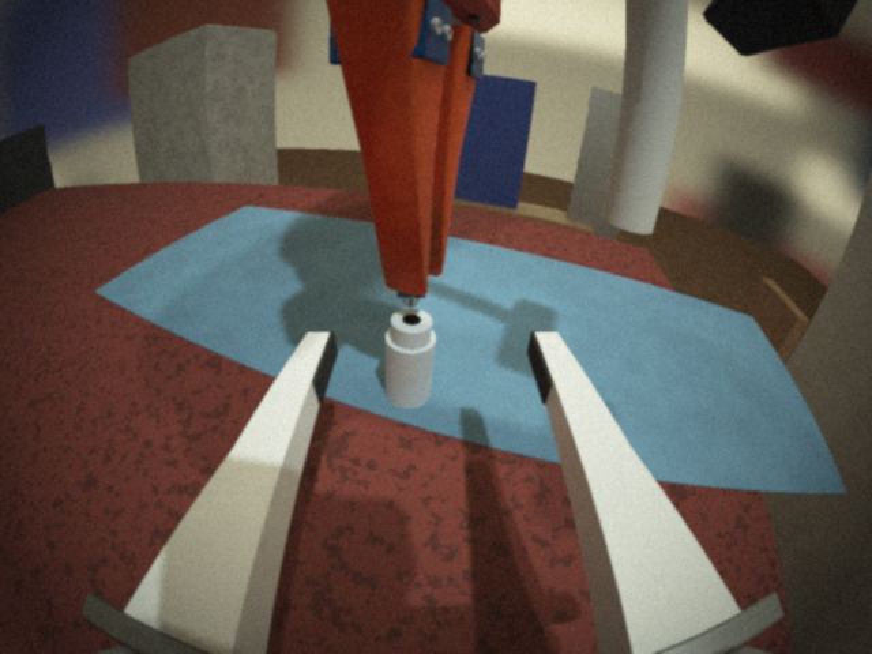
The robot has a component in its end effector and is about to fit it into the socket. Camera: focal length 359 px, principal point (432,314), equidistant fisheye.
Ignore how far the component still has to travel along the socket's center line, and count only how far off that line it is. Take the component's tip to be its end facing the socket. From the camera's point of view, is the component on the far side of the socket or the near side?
The far side
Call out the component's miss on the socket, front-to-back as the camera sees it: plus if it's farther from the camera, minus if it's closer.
+7.4 mm
